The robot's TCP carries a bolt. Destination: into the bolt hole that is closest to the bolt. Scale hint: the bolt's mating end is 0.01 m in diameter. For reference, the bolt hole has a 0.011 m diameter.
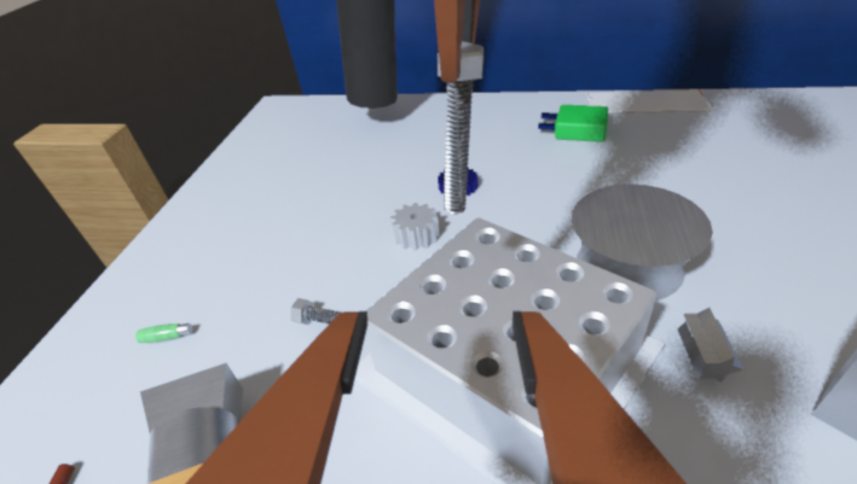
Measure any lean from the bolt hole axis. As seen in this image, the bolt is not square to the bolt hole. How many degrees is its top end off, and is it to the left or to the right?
6 degrees, to the right
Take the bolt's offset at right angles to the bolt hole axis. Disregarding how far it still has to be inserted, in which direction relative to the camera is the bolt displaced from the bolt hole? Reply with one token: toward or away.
away
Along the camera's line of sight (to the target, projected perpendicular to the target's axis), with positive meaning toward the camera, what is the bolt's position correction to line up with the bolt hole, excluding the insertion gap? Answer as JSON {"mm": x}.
{"mm": 1.9}
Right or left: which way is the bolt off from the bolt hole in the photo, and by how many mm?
Left, 5.4 mm
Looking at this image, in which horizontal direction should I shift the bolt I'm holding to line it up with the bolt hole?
To the right.
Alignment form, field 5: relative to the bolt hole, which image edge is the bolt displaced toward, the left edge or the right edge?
Left edge
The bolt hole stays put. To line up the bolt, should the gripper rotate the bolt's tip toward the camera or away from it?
Rotate the tip 4° away from the camera.
